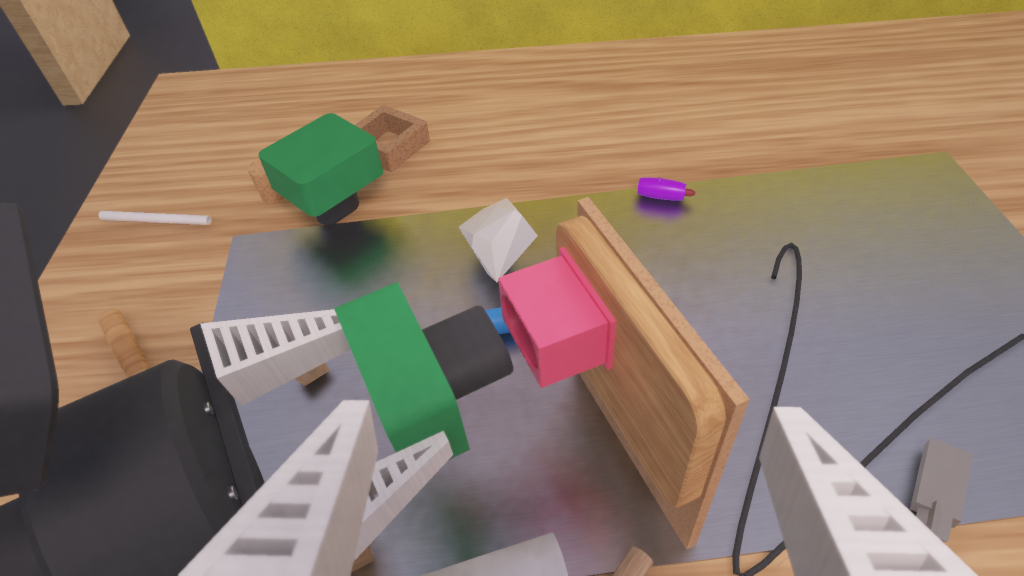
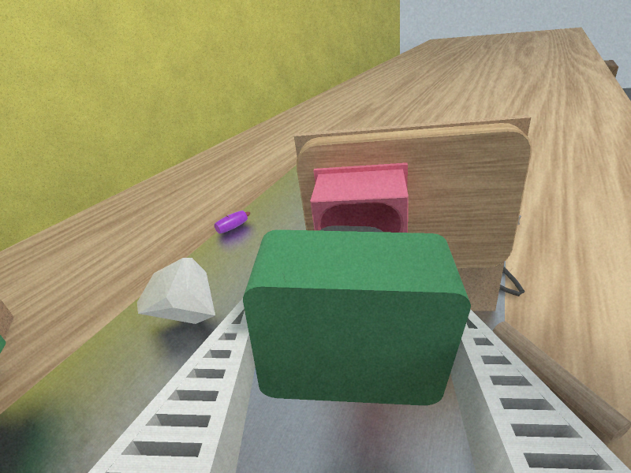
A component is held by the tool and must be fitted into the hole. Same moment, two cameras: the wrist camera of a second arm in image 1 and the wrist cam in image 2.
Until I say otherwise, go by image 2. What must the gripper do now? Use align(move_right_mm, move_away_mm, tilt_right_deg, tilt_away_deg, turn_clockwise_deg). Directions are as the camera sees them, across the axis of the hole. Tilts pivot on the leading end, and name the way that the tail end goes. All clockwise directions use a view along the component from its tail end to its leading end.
align(3.2, -3.6, -3, -3, -6)

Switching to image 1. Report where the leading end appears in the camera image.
(496, 338)

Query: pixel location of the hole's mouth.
(519, 332)

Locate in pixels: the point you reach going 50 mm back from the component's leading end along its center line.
(373, 394)

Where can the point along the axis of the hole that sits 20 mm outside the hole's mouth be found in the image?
(469, 351)

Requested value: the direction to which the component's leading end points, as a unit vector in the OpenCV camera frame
[0.89, -0.39, 0.22]

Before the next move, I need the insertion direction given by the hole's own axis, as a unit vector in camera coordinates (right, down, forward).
[0.92, -0.33, 0.22]

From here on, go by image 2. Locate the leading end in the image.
(350, 244)

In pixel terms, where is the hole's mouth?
(360, 226)

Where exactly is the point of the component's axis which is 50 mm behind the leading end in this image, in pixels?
(351, 352)

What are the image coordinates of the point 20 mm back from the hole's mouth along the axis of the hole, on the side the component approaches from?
(358, 255)

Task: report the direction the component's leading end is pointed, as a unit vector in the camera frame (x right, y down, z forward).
[0.06, -0.57, 0.82]

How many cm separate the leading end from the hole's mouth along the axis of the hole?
0.80 cm

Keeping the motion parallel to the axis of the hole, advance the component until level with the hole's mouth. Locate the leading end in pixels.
(351, 233)

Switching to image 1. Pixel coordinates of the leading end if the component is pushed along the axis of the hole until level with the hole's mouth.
(515, 330)
